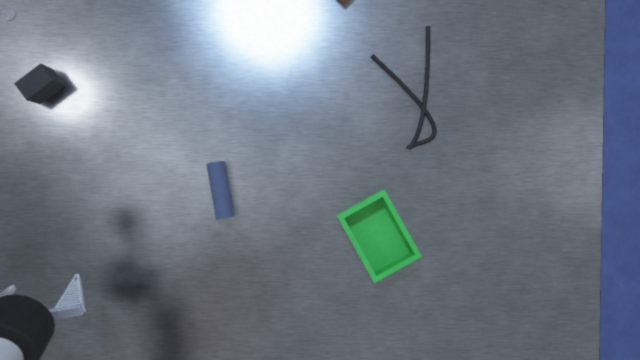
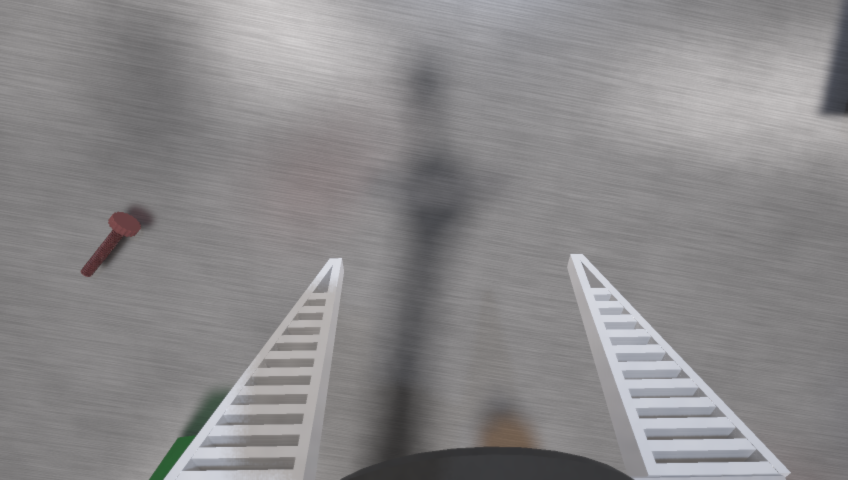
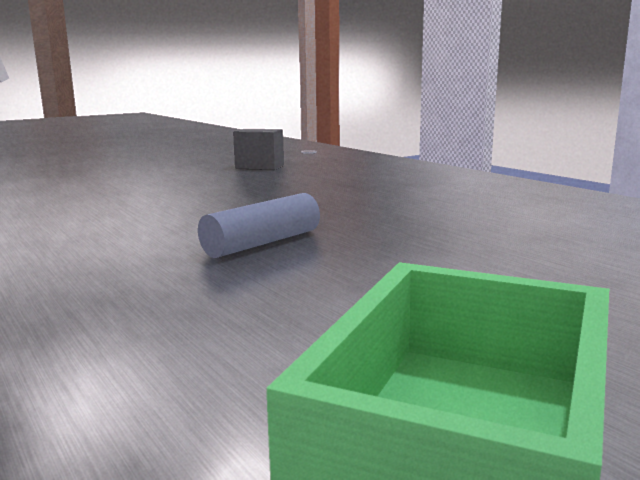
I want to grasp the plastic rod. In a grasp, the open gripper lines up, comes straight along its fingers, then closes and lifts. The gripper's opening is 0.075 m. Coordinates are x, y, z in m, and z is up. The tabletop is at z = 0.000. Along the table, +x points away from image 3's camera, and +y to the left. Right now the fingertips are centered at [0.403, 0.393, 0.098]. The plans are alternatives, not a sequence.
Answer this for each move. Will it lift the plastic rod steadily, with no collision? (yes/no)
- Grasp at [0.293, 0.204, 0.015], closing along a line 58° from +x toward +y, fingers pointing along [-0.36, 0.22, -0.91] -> yes
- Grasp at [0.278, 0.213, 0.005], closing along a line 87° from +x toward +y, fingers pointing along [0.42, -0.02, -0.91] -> no
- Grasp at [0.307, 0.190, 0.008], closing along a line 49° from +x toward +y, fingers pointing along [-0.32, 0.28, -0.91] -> yes
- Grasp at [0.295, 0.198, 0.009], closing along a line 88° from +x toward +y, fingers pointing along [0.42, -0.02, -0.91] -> yes
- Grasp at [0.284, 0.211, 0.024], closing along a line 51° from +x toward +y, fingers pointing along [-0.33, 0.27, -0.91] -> no
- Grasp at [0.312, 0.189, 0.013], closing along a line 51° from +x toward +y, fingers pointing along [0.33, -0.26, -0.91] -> yes
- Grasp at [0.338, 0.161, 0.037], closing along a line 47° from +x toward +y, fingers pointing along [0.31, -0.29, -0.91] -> no
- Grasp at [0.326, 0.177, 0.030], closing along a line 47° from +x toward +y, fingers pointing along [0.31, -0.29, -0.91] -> no
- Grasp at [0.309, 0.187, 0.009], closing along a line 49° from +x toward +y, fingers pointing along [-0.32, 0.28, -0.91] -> yes
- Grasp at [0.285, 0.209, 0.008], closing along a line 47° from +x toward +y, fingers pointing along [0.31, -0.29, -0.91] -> yes
